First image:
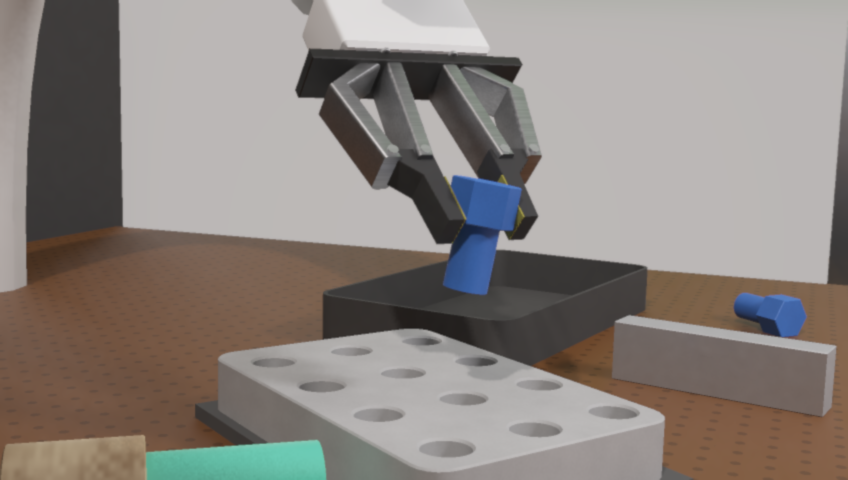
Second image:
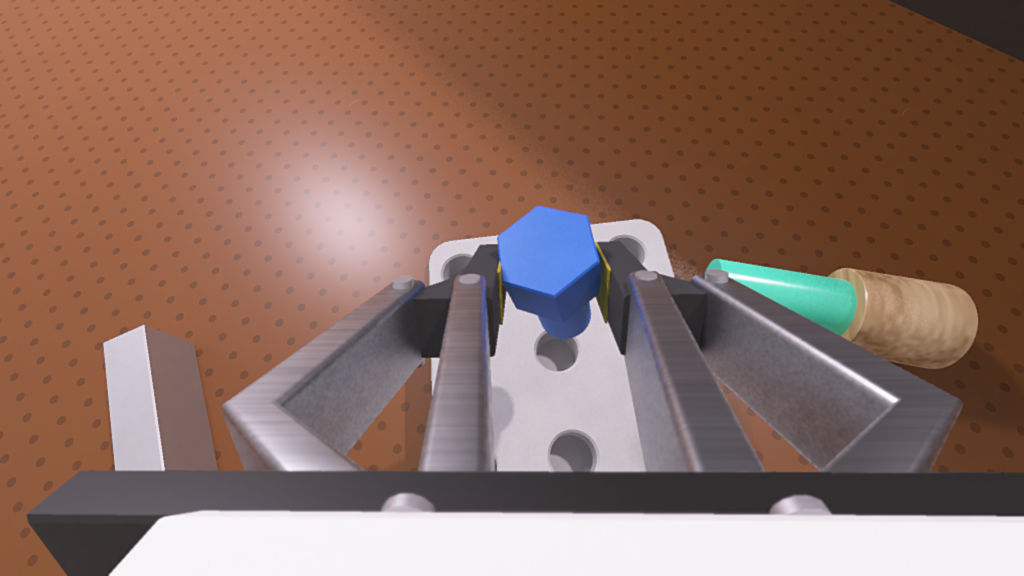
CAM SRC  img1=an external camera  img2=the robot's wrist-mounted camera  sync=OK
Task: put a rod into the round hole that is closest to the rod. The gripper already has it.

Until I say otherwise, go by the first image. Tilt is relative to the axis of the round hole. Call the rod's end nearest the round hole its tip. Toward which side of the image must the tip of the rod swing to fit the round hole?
Right
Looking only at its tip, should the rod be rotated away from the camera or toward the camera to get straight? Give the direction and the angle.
Away from the camera, 3°
